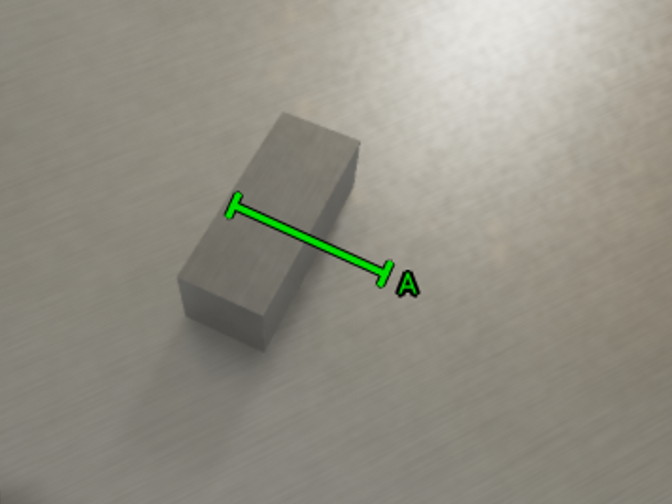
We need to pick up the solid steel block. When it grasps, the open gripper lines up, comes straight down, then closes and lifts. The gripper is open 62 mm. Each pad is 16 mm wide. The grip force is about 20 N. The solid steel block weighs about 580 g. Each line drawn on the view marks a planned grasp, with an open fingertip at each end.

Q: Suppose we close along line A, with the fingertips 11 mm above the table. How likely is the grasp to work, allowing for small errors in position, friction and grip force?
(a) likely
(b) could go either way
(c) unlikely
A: a
